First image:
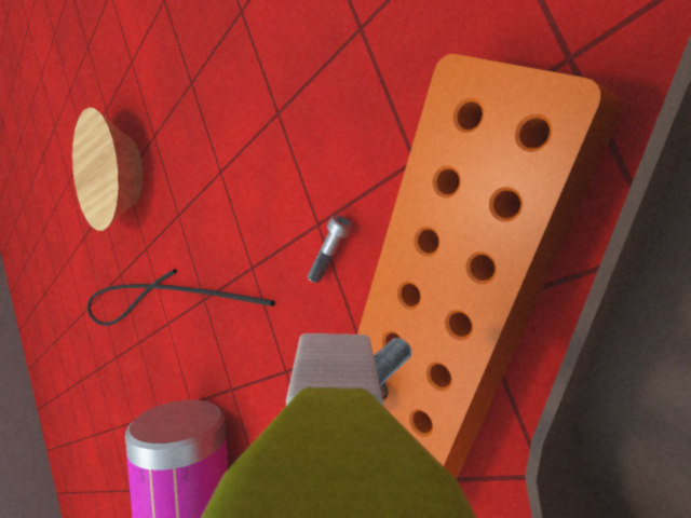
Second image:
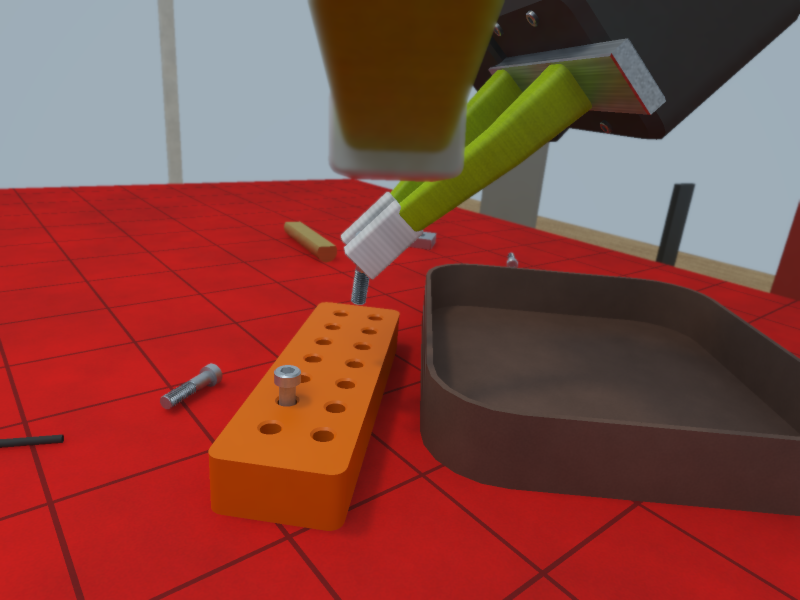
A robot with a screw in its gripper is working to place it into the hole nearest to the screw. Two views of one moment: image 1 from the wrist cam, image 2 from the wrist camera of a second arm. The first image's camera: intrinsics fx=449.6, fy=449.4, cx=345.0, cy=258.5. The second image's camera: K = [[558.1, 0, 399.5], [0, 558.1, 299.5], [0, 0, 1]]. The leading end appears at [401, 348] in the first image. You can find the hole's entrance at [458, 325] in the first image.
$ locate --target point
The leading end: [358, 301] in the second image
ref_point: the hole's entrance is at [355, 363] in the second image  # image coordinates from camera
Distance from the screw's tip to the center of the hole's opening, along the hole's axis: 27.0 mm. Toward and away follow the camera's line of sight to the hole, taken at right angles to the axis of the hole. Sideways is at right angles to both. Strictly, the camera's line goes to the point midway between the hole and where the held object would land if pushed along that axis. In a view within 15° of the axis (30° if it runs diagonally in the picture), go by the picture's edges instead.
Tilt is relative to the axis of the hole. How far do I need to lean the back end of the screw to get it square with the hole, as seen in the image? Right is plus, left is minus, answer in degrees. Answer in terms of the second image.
-5°

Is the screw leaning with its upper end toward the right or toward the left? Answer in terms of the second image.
Its upper end is leaning toward the right.

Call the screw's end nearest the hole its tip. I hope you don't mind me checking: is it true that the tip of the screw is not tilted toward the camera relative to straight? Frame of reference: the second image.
Yes
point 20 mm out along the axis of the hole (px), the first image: [418, 343]
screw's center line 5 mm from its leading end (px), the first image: [389, 359]
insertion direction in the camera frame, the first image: [0.67, -0.12, 0.73]
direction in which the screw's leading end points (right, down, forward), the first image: [0.62, -0.34, 0.71]
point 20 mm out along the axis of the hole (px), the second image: [357, 318]
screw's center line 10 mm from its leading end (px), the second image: [361, 279]
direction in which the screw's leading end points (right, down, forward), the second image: [-0.17, 0.84, 0.52]
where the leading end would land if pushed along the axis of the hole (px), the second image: [354, 362]
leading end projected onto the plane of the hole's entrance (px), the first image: [458, 322]
